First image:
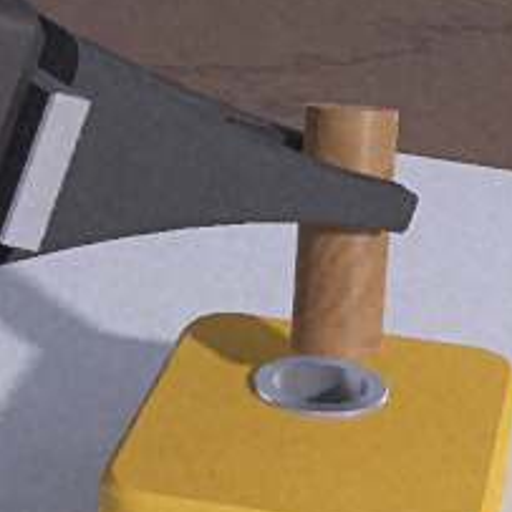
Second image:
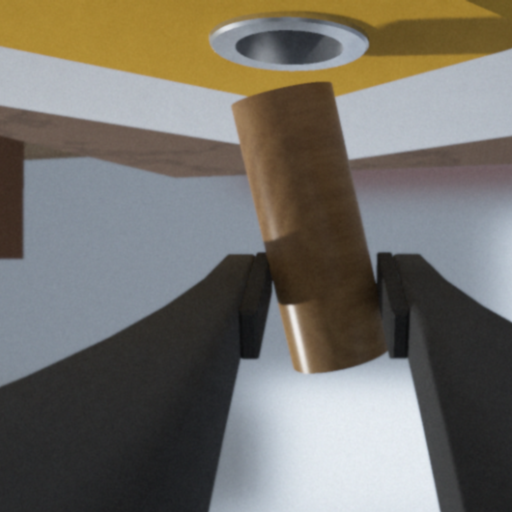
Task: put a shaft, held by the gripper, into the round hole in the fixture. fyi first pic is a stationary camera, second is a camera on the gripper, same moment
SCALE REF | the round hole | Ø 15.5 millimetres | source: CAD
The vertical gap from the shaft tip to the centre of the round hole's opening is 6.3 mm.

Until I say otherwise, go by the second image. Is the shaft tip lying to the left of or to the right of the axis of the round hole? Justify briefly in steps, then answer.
Tip at [281, 95], round hole at [289, 48]
Gap along the axis ≈ 6.3 mm
Pushed straight in, it lands at [281, 52]
Its miss has a component of 8.0 px left
Scale that way ≈ 6.95 px/mm
Offset = 8.0 / 6.95 = 1.2 mm
=> left

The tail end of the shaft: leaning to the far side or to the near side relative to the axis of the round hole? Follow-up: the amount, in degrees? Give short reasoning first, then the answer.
If it were straight, the shaft would be seen about 76° from end-on
It's seen about 82° from end-on
Its tail end leans 82 - 76 = 6° to the far side, so its tip points to the near side
=> 6° to the far side

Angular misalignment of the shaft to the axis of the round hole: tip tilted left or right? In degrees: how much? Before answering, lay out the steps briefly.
Tip at [281, 95]
30 mm back along its center line: [327, 294]
If it were straight, that would be at [281, 301]
The difference has a component of 46.2 px right
At about 6.77 px/mm, that's 46.2 / 6.77 = 6.8 mm
Its tail end leans asin(6.8 / 30) = 13° that way, so its tip points left
=> 13° left

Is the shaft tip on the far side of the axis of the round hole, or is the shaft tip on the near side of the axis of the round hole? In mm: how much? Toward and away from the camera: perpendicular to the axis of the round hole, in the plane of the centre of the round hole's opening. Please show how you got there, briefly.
The second image: tip at [281, 95], round hole at [289, 48]
The first image: tip at [335, 350], round hole at [320, 383]
Let g be the gap along the axis, d the offset away from the second image's camera, and s the offset to the right in the second image
s ≈ -1.2 mm
In the second image it looks 6.5 mm out along the axis: 0.95 g + 0.3 d = 6.5
In the first image it looks 1.9 mm across the axis (right is positive): 0.85 d - 0.52 s = 1.9
Solving: g = 6.4 mm, d = 1.5 mm
=> 1.5 mm to the far side

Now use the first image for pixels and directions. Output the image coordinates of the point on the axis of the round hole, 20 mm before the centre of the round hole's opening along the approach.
[331, 271]

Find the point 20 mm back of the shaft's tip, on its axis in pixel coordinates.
[343, 229]

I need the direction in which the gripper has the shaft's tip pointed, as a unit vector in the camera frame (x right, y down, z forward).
[-0.07, 0.99, 0.14]

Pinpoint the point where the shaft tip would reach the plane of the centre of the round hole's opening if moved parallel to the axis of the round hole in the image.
[332, 384]
